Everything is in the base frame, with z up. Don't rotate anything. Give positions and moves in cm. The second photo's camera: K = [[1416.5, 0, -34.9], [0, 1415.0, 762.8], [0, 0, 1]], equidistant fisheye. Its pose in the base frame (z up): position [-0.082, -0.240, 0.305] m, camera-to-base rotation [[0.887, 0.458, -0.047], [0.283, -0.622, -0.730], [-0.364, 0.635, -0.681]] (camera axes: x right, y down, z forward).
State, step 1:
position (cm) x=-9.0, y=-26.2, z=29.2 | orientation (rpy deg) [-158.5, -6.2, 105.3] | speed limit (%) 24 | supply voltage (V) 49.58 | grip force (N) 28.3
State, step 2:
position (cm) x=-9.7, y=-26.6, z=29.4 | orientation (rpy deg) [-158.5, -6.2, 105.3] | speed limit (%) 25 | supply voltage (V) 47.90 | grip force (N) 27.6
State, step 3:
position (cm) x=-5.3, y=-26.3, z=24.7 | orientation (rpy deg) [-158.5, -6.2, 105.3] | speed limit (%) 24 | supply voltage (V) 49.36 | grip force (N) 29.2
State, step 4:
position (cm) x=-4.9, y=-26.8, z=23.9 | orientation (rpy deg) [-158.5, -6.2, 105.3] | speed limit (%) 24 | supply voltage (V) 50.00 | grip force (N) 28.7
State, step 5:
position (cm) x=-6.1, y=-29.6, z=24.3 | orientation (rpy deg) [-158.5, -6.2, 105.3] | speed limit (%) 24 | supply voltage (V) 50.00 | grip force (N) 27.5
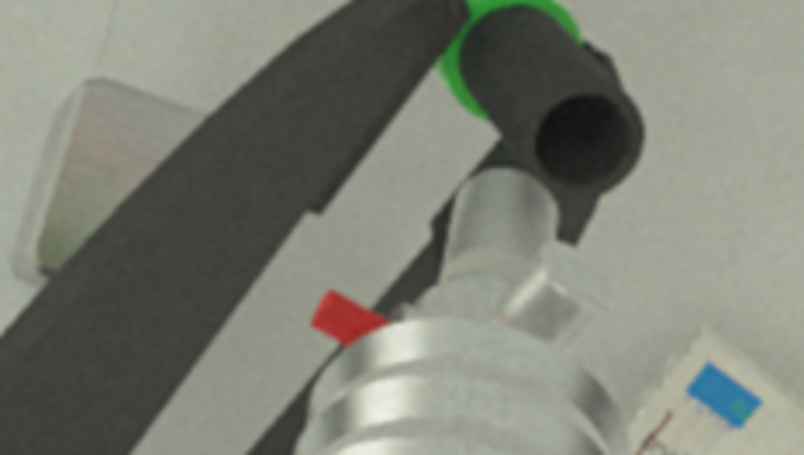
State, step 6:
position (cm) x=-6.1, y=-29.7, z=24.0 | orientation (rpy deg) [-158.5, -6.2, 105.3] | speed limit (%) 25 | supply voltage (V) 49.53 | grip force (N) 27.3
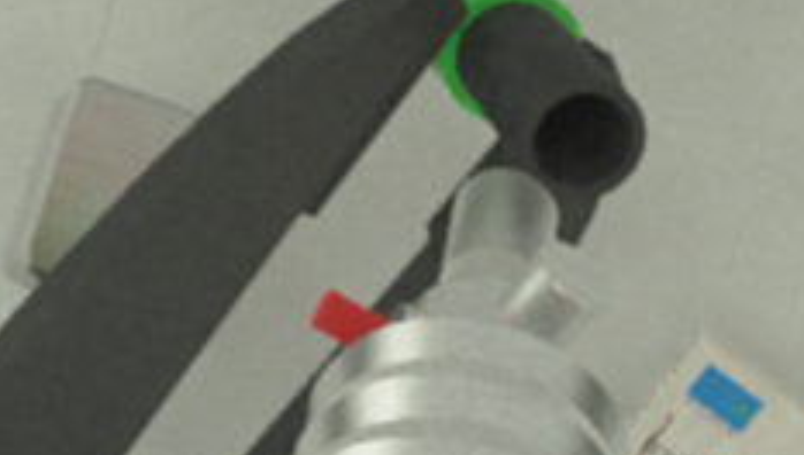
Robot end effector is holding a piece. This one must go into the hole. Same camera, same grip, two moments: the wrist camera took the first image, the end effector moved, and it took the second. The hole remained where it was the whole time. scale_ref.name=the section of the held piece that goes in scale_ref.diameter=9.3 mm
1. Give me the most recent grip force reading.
27.3 N

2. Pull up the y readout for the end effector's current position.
-29.7 cm

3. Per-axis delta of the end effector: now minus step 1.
x=2.9, y=-3.5, z=-5.2

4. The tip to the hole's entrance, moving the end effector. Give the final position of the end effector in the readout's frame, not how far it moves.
x=-5.7, y=-28.9, z=23.6
